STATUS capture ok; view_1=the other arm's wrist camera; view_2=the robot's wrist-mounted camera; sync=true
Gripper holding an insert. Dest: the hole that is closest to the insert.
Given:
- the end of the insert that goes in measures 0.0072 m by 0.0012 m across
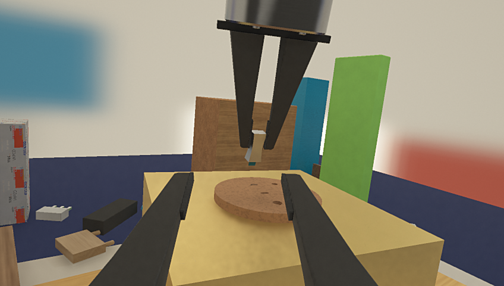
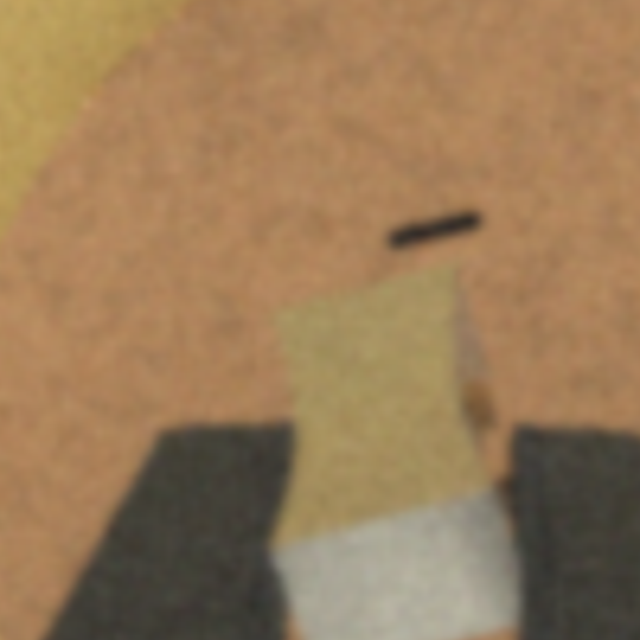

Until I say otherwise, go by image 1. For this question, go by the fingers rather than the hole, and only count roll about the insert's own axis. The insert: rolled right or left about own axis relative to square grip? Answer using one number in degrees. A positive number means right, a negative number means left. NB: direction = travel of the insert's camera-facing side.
+17

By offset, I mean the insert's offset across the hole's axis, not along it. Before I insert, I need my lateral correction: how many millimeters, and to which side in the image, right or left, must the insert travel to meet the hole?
4.0 mm, right

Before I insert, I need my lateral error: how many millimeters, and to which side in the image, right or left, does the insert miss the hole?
4.0 mm, left

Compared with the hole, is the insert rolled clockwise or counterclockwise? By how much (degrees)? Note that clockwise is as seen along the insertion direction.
Counterclockwise, 2°

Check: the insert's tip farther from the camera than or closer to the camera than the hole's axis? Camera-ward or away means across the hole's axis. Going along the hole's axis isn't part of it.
Closer

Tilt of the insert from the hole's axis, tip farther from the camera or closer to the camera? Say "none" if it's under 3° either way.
Farther

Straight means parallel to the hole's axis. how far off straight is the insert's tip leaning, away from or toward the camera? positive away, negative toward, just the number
+11°

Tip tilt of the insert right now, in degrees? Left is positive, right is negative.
+6°

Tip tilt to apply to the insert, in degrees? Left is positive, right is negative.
-6°

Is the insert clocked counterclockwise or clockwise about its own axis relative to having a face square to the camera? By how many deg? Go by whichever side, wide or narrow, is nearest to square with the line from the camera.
Unclear from this view: somewhere between 5° counterclockwise and 66° counterclockwise. I'd look again from closer, or from another side.
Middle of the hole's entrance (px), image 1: (254, 184)
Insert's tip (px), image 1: (251, 165)
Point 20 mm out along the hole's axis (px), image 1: (256, 164)
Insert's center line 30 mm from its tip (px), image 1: (257, 135)
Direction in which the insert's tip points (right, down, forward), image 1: [-0.19, 0.93, 0.33]
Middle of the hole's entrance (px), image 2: (435, 229)
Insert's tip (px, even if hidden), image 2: (378, 303)
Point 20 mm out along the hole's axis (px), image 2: (436, 305)
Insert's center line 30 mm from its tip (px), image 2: (401, 551)
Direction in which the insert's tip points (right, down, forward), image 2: [-0.10, -0.44, 0.89]
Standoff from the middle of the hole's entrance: 18.6 mm
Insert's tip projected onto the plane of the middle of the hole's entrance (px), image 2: (382, 233)
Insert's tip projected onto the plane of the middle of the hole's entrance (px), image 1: (249, 184)
